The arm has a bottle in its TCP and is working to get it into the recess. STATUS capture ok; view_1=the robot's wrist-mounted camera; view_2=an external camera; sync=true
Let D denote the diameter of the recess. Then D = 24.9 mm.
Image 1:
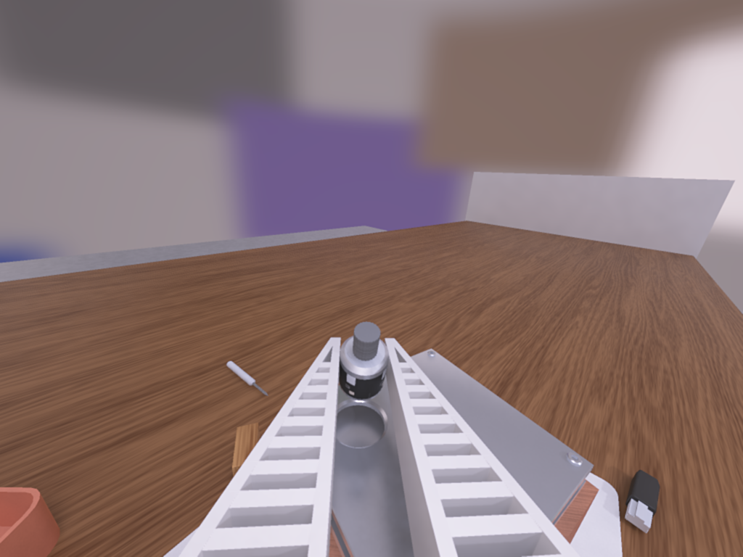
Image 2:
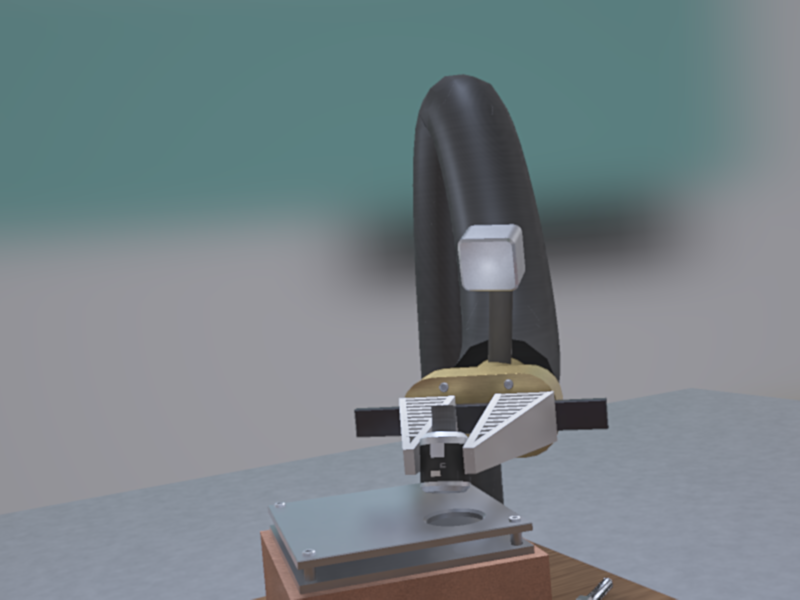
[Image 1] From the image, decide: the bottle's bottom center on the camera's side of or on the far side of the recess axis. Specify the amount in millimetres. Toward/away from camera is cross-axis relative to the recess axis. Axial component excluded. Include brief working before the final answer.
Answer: Image 1: bottom at [361, 381], recess at [358, 420]
Image 2: bottom at [445, 492], recess at [454, 517]
Let g be the gap along the axis, d the offset away from image 1's camera, and s the offset to the right in image 1
s ≈ 0.0 mm
In image 1 it looks 16.5 mm out along the axis: 0.67 g + 0.74 d = 16.5
In image 2 it looks 10.5 mm out along the axis: 0.96 g - 0.26 d + 0.08 s = 10.5
Solving: g = 13.6 mm, d = 10.0 mm
Answer: Far side, 10.0 mm
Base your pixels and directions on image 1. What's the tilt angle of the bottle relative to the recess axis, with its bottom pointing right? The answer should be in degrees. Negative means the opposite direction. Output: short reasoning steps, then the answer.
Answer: Bottom at [361, 381]
30 mm back along its center line: [366, 341]
If it were straight, that would be at [364, 327]
The difference has a component of 2.5 px right
At about 2.35 px/mm, that's 2.5 / 2.35 = 1.1 mm
Its upper end leans asin(1.1 / 30) = 2° that way, so its bottom points left
Answer: -2
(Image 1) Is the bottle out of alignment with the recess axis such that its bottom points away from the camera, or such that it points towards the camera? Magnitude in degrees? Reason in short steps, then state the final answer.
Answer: If it were straight, the bottle would be seen about 49° from end-on
It's seen about 31° from end-on
Its upper end leans 49 - 31 = 18° towards the camera, so its bottom points away from the camera
Answer: Away, 18°
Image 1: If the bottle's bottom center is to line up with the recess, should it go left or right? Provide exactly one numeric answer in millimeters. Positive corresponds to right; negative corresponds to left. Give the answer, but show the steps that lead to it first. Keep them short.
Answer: Bottom at [361, 381], recess at [358, 420]
Gap along the axis ≈ 13.6 mm
Pushed straight in, it lands at [359, 403]
Its miss has a component of 0.1 px right
Scale that way ≈ 2.09 px/mm
Offset = 0.1 / 2.09 = 0.0 mm
Answer: 0.0
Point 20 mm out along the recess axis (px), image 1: [360, 386]
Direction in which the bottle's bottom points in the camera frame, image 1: [-0.09, 0.78, 0.62]
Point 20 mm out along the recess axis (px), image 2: [450, 471]
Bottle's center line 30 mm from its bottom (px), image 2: [443, 421]
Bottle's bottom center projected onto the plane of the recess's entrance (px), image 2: [448, 523]
